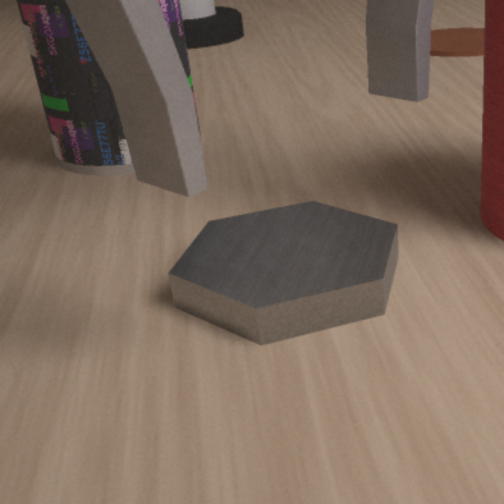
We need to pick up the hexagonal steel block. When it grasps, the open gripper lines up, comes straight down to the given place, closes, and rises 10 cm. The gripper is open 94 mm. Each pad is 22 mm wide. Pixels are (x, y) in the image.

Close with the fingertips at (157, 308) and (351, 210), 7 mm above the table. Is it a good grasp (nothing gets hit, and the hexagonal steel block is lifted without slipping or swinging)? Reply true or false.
true
